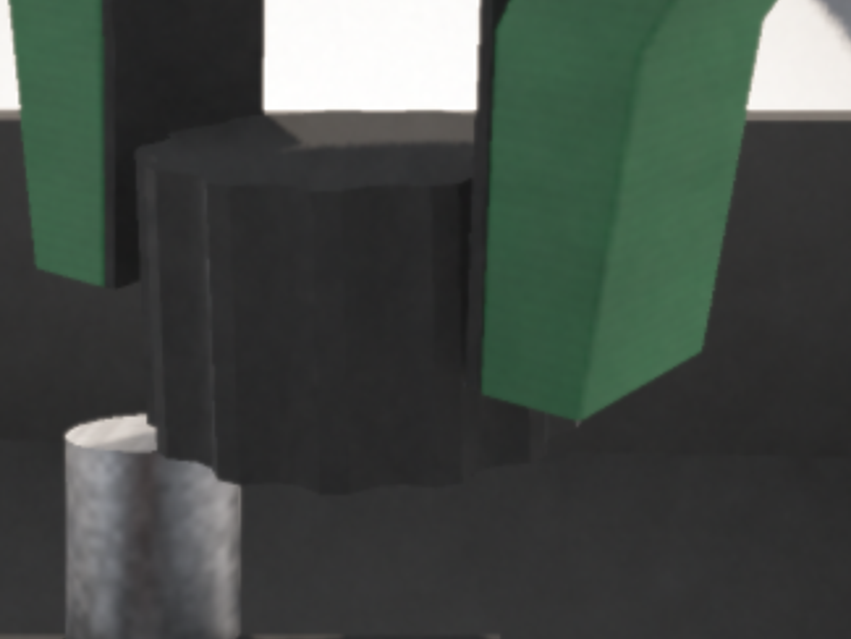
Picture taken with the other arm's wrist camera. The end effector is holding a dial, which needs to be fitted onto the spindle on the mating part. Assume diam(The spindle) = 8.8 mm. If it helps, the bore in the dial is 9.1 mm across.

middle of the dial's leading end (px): [365, 413]
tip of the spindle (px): [153, 432]
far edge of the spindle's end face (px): [158, 414]
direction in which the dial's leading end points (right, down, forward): [0.01, 0.99, 0.16]
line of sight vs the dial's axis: 71.0 degrees
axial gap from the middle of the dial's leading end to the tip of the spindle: 2 mm
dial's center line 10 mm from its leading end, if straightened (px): [365, 204]
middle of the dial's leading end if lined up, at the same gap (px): [153, 389]
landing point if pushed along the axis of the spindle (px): [365, 459]
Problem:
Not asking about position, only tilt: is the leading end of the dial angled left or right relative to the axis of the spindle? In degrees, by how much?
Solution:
1.6 degrees right
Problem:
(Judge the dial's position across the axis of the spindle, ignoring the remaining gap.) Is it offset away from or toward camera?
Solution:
Toward
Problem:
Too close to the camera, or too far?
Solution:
Too close.
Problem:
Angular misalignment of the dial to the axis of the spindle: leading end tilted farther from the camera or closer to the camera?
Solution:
farther
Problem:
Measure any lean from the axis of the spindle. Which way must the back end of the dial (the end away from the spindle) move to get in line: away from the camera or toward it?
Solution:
Away from the camera
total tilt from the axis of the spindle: 7.5 degrees
